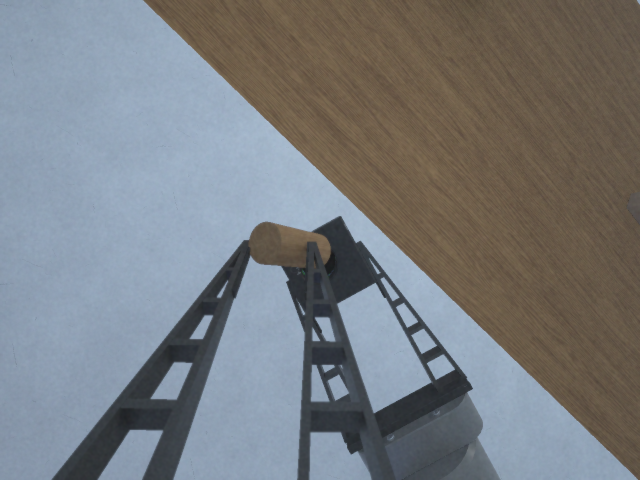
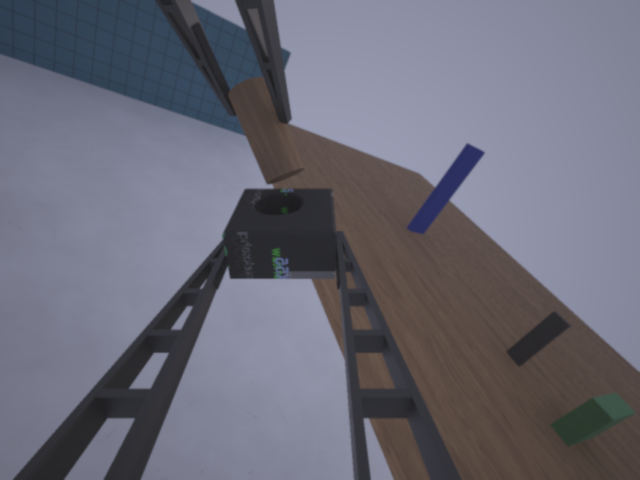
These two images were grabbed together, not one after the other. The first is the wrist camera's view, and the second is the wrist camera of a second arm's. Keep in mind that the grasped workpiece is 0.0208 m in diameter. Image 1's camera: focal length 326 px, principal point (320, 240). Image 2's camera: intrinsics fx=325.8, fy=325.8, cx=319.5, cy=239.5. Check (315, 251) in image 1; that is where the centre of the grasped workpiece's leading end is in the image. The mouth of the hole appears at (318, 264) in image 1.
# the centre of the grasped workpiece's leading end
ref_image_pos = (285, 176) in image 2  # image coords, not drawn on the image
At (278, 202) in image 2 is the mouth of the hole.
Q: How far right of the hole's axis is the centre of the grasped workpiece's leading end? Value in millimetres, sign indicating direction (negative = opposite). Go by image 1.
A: -1.6

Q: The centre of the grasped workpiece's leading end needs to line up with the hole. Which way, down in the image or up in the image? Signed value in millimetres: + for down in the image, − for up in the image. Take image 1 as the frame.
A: 9.7

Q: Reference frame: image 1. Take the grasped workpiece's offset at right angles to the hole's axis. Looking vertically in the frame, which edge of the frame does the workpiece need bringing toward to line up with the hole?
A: The bottom edge

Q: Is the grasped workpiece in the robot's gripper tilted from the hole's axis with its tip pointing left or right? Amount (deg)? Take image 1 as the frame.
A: 33° right

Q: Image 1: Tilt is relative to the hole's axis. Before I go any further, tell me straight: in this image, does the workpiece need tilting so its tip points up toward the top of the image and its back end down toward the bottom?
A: Yes
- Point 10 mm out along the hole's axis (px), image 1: (318, 267)
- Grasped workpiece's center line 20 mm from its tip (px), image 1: (296, 247)
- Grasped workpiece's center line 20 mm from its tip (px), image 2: (269, 138)
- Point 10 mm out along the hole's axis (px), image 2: (277, 183)
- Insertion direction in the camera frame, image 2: [0.00, 0.85, 0.53]
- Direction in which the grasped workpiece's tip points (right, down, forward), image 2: [0.39, 0.92, 0.09]
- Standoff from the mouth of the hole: 10.2 mm
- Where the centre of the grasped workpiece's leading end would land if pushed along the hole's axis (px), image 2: (286, 195)
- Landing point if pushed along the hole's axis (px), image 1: (315, 249)

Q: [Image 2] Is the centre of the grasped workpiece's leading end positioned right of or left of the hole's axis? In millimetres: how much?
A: 4.5 mm right

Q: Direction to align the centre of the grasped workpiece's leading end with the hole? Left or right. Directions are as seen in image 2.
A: Left

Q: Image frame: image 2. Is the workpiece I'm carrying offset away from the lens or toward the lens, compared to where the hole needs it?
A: It's offset away from the lens.
